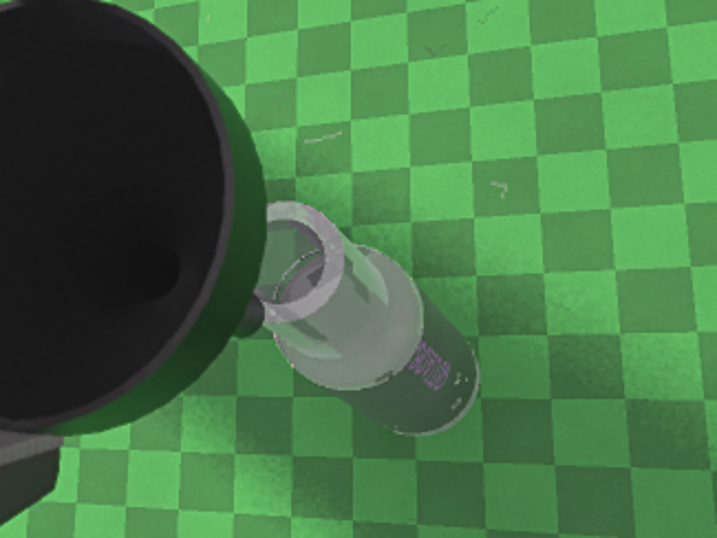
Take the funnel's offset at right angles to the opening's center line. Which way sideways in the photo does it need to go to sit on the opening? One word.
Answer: right
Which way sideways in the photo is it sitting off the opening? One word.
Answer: left
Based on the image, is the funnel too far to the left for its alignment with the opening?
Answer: Yes
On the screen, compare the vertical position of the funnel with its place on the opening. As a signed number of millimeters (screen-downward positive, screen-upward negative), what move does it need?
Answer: -9 mm
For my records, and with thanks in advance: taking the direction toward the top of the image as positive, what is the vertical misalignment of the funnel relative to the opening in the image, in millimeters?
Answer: -9 mm
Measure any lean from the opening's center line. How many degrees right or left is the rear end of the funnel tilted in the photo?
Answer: 2° right.
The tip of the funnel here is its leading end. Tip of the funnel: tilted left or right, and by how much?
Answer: Left by 2°
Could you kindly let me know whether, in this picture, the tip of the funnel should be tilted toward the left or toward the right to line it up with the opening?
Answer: The tip should be tilted toward the right.
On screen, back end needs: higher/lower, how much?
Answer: Higher, 6°
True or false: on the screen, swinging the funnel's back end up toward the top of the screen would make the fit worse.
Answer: False
